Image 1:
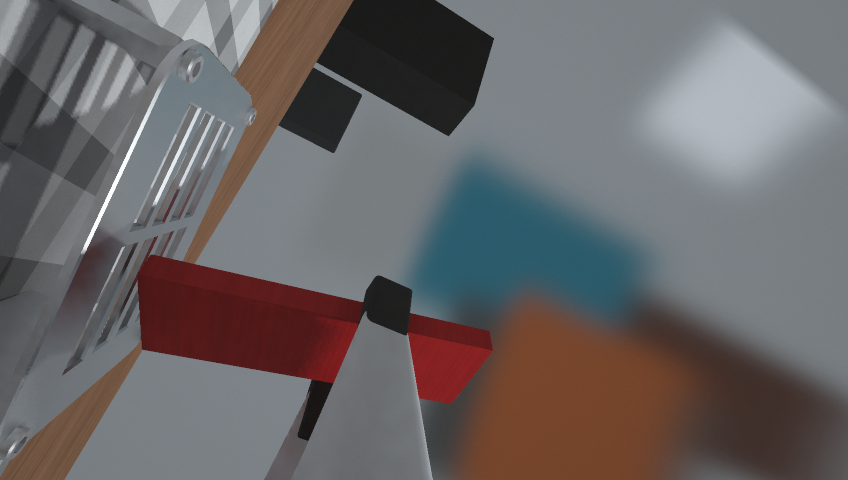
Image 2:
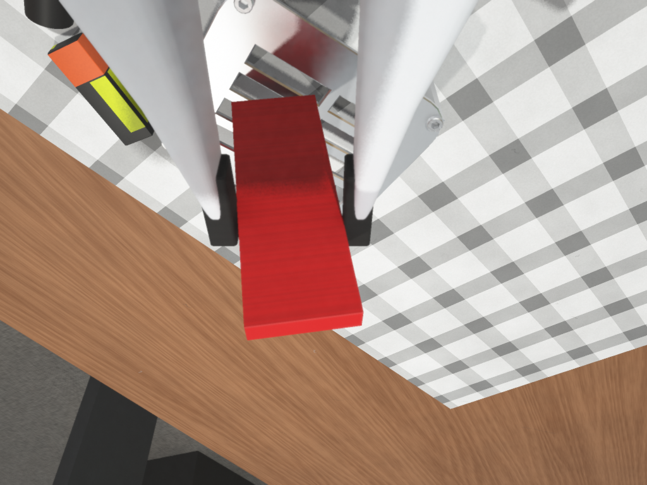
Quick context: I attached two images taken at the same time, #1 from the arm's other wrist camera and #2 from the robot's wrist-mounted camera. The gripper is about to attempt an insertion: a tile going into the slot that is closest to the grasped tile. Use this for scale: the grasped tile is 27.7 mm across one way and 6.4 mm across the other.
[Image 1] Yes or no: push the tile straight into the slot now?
No. Tilt the tile's tail end 9 deg down in the image and 4 deg farther from the camera, pivoting on its leading end. Roll it 33 deg clockwise, as seen from its tail end. Shift the tile 0.9 mm up in the image and 2.1 mm farther from the camera. Then slide it straight in.
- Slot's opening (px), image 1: (126, 293)
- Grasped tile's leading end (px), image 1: (145, 304)
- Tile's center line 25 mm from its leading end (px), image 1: (255, 326)
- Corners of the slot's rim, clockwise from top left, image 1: (145, 241), (156, 237), (108, 340), (93, 351)
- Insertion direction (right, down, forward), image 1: [-0.87, -0.42, -0.26]
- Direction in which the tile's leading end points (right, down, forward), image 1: [-0.94, -0.26, -0.24]
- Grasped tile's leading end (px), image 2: (274, 105)
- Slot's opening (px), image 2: (272, 102)
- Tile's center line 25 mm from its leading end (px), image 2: (281, 156)
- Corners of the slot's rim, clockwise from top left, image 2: (239, 73), (311, 114), (301, 128), (230, 89)
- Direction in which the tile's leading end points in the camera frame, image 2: [-0.15, -0.78, 0.61]
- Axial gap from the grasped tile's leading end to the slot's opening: 5.4 mm
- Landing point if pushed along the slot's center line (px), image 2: (275, 97)
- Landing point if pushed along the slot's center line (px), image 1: (121, 295)
